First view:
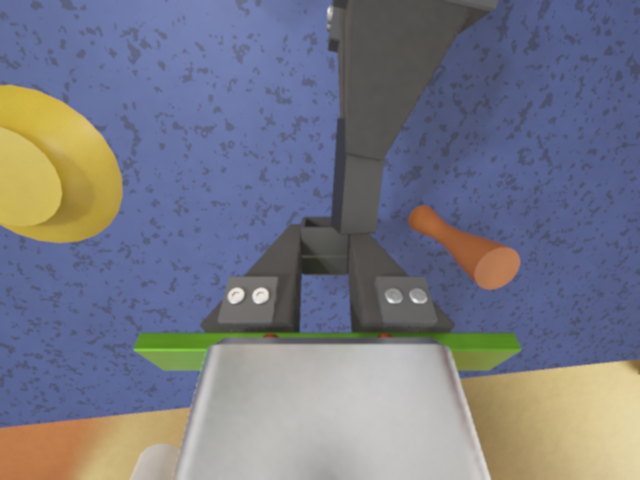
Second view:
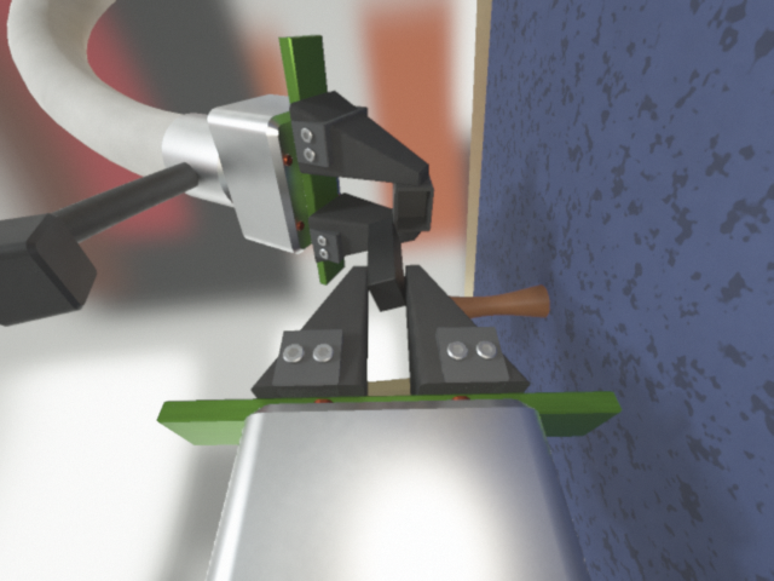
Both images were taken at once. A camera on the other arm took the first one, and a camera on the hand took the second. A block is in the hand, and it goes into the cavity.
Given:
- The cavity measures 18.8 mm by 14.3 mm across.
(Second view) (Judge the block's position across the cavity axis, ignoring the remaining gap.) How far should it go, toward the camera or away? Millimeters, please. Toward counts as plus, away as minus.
+9.8 mm
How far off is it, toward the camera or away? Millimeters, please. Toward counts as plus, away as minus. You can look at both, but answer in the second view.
-9.8 mm
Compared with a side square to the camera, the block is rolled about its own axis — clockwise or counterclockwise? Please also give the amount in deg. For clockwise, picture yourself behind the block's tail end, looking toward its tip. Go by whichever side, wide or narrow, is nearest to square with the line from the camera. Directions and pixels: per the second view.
Counterclockwise, 17 degrees
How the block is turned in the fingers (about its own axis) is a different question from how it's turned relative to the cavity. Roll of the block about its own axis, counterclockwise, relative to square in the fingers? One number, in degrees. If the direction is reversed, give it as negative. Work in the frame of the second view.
18
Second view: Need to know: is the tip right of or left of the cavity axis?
Left
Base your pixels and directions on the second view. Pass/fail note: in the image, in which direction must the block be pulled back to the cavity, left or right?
Right
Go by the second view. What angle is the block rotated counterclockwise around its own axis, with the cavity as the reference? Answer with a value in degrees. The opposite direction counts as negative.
18
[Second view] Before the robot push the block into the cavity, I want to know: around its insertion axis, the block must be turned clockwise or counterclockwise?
Clockwise
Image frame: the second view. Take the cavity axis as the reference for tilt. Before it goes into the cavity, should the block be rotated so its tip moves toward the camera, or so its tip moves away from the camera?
It should be rotated so its tip moves away from the camera.
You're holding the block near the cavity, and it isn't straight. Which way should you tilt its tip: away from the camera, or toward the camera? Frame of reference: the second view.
away
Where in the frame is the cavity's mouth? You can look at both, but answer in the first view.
(325, 222)
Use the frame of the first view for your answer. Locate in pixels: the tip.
(352, 229)
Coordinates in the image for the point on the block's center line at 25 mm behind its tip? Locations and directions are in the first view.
(358, 169)
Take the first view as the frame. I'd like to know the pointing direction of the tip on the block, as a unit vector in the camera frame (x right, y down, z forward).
[-0.04, 0.93, 0.37]
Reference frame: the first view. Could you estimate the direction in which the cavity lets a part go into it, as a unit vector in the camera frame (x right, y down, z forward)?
[0.00, 0.93, 0.37]
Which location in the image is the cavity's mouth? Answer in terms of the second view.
(413, 210)
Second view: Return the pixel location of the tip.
(385, 234)
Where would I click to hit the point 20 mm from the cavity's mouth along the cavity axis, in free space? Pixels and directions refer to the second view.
(417, 233)
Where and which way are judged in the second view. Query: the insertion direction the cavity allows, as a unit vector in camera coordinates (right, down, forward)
[-0.02, -0.64, 0.76]
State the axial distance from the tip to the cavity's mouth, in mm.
0.8 mm
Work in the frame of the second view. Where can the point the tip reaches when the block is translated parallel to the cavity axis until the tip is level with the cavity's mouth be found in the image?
(385, 233)
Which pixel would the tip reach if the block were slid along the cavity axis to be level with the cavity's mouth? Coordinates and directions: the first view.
(352, 231)
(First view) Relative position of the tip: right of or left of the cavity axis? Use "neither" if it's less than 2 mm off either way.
Right
